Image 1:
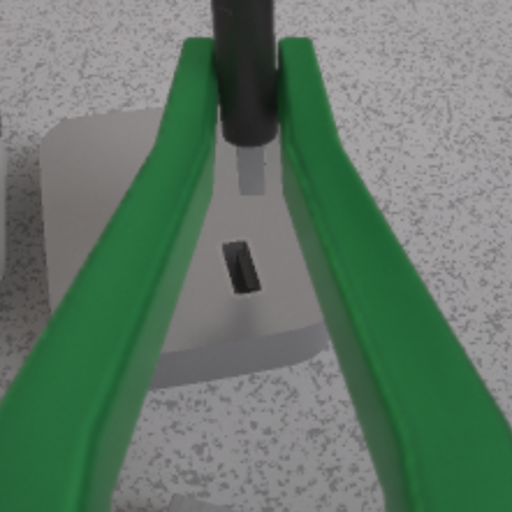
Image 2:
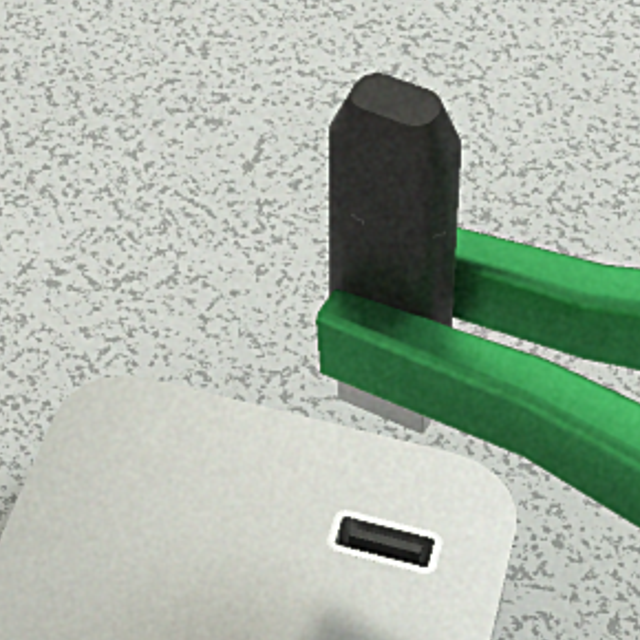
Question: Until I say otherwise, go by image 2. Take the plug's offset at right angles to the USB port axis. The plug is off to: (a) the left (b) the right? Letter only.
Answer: a
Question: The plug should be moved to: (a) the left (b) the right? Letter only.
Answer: b
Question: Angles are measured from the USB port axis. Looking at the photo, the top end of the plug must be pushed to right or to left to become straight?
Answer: right
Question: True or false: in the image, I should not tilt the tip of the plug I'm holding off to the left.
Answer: False
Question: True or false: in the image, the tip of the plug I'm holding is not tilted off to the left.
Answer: True
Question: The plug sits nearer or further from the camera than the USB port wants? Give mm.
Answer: Further, 2.3 mm.
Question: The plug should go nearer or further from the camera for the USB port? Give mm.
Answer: Nearer, 2.3 mm.
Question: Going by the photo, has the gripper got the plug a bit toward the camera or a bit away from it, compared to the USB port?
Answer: A bit away from the camera, 2.3 mm.
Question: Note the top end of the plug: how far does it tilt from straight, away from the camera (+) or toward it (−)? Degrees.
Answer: -3°
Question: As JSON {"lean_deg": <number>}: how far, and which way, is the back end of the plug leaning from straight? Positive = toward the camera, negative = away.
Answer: {"lean_deg": 3}
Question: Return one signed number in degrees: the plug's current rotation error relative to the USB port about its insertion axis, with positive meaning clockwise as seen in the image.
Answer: 14
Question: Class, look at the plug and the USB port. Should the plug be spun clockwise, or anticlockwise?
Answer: anticlockwise
